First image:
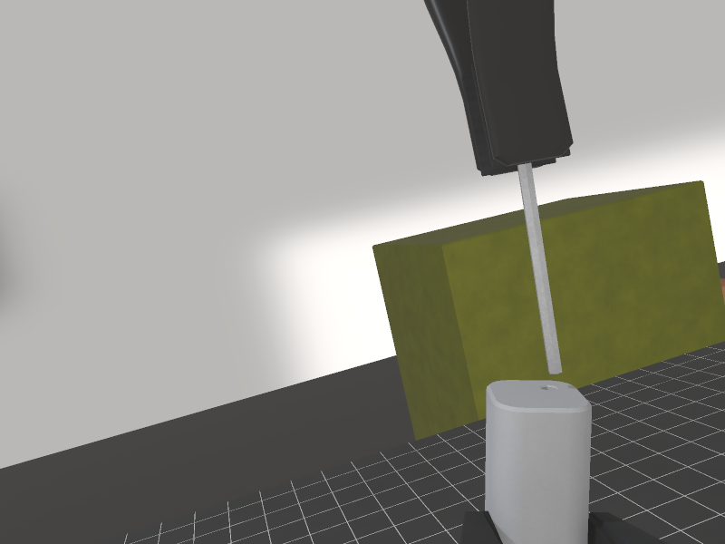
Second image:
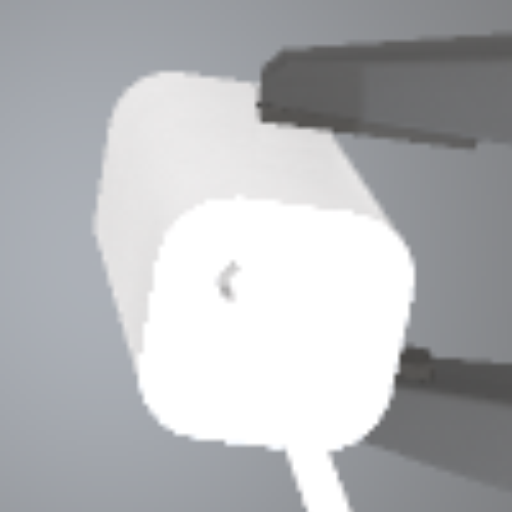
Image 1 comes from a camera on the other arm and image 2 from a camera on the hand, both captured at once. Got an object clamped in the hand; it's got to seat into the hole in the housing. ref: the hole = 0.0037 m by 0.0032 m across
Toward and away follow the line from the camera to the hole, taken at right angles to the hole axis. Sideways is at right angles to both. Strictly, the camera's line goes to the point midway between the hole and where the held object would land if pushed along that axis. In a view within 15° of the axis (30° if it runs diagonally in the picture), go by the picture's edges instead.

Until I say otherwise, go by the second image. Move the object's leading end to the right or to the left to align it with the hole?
left
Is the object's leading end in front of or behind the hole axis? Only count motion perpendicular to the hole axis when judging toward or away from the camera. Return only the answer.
in front
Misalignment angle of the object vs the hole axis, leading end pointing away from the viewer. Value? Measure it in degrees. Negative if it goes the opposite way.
-11
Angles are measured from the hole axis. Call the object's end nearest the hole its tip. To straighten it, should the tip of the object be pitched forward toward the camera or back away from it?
The tip should be pitched back away from the camera.
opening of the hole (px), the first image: (548, 387)
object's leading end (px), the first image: (555, 372)
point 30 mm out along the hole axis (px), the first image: (551, 260)
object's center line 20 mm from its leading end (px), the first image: (543, 290)
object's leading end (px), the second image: (247, 281)
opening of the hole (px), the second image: (237, 282)
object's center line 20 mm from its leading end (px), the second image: (293, 412)
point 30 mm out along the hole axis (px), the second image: (296, 416)
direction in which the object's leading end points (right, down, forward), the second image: [-0.18, -0.62, 0.76]
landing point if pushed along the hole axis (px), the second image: (240, 266)
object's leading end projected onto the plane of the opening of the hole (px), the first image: (555, 387)
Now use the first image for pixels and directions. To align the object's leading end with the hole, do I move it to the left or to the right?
left
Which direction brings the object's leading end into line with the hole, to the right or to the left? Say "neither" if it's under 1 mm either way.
left
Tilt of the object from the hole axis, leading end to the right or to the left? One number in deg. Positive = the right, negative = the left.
9
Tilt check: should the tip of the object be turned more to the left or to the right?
left
